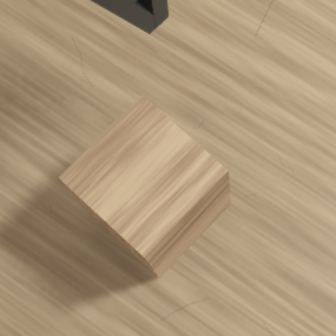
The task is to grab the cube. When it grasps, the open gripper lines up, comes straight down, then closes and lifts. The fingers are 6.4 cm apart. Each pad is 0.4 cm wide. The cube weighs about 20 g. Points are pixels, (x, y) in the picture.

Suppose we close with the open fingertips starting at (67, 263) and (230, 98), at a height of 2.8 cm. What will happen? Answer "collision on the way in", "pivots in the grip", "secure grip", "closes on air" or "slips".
secure grip
